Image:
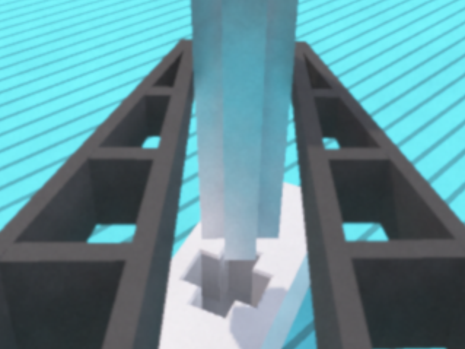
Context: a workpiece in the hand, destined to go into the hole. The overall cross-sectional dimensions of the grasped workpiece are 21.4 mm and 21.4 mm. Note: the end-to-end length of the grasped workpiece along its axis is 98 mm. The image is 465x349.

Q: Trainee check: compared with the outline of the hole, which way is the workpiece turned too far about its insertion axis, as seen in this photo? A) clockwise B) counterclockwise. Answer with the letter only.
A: B
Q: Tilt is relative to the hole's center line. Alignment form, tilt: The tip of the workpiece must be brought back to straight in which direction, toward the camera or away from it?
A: The tip must be brought back 8.9° toward the camera.
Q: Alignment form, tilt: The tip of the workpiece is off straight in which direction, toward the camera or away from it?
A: The tip is off straight by 8.9° away from the camera.
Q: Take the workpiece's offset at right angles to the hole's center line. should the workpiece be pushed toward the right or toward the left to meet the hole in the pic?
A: toward the left
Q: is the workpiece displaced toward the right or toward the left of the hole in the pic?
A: toward the right
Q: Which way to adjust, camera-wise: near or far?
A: Far.
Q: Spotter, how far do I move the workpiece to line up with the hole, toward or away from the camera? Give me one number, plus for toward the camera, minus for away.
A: -1.6 mm
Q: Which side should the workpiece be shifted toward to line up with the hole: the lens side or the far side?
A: the far side
